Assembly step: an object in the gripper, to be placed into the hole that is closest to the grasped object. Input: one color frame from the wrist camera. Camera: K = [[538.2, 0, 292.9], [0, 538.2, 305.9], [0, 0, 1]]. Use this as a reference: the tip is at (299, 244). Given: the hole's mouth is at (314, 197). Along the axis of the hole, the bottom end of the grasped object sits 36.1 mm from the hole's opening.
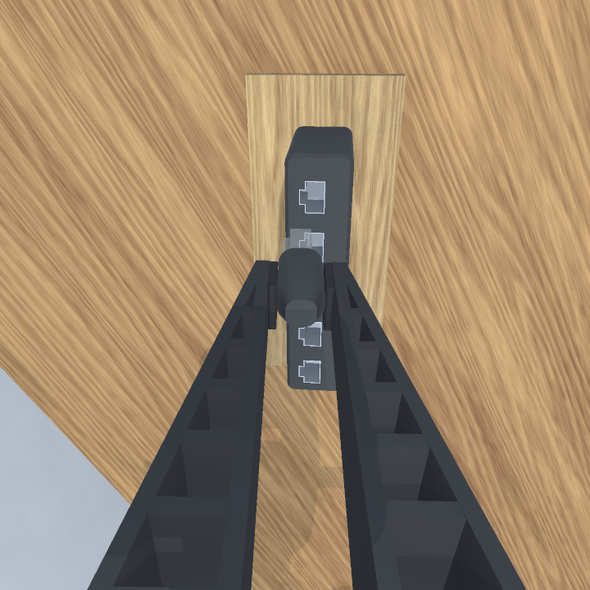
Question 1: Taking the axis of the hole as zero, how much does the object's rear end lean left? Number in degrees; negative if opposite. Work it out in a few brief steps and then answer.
Tip at (299, 244)
30 mm back along its center line: (300, 293)
If it were straight, that would be at (292, 287)
The difference has a component of 9.2 px right
At about 3.56 px/mm, that's 9.2 / 3.56 = 2.6 mm
Its rear end leans asin(2.6 / 30) = 5° that way, so its tip points left
Answer: -5

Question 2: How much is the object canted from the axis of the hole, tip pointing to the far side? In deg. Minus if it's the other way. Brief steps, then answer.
If it were straight, the object would be seen about 24° from end-on
It's seen about 27° from end-on
Its rear end leans 27 - 24 = 3° to the far side, so its tip points to the near side
Answer: -3

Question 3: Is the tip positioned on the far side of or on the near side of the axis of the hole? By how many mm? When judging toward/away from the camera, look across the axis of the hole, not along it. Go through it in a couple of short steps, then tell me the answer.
Tip at (299, 244), hole at (314, 197)
Gap along the axis ≈ 36.1 mm
Pushed straight in, it lands at (306, 206)
Its miss has a component of 10.5 px to the far side
Scale that way ≈ 2.5 px/mm
Offset = 10.5 / 2.5 = 4.2 mm
Answer: far side, 4.2 mm

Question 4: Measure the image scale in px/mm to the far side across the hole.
2.5

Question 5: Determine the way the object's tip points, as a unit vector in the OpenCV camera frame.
[0.00, -0.55, 0.83]
